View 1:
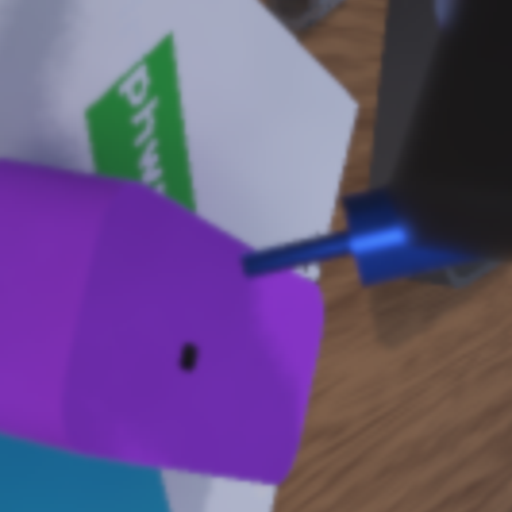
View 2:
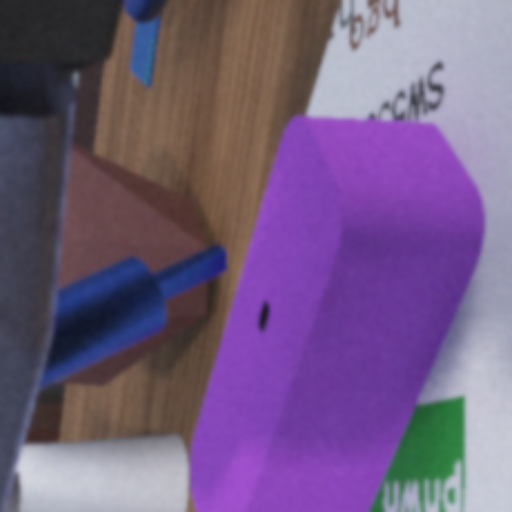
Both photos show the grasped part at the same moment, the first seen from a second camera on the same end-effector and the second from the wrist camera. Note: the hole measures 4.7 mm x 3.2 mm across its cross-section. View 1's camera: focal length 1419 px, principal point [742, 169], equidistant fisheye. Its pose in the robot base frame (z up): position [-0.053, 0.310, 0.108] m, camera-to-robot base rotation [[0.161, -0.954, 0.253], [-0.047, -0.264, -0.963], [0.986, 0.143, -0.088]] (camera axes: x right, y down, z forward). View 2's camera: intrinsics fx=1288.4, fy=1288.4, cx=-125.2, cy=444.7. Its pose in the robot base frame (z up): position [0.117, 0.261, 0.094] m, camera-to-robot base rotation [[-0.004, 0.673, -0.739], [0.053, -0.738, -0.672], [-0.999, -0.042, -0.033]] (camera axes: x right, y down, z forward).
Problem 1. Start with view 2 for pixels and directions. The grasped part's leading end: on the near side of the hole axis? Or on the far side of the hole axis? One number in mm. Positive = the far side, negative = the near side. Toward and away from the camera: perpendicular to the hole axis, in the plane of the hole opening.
-18
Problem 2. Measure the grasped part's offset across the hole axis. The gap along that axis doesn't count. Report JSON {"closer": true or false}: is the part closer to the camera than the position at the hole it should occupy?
{"closer": true}
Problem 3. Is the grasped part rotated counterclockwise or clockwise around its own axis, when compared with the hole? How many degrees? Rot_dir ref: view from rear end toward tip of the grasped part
Unclear from this view: probably between 19° clockwise and 12° counterclockwise. I'd look again from closer, or from another side.
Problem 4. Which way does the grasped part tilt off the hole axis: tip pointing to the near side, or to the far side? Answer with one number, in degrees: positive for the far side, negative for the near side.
+14
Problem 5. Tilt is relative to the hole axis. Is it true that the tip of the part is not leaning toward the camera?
Yes
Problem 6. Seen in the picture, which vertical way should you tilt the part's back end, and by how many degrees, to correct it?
Up, 26°
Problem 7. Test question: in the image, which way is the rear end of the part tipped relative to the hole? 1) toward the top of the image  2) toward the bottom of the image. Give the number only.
2
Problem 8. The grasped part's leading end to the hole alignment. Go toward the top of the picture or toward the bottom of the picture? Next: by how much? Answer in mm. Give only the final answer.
down, 8 mm
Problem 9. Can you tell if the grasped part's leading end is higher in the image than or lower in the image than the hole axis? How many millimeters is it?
higher, 8 mm
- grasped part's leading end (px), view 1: [243, 267]
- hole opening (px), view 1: [188, 357]
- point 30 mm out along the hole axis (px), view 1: [408, 402]
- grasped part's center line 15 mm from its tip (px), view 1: [370, 237]
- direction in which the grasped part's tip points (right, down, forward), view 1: [-0.94, 0.22, -0.26]
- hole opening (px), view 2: [263, 316]
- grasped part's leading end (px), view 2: [221, 257]
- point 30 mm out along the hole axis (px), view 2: [70, 307]
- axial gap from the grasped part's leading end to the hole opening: 13 mm
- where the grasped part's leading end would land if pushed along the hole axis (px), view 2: [312, 261]
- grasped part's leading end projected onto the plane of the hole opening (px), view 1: [147, 248]
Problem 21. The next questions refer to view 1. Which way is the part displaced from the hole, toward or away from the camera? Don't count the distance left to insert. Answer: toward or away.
toward
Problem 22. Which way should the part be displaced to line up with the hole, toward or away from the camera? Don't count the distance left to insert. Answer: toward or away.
away
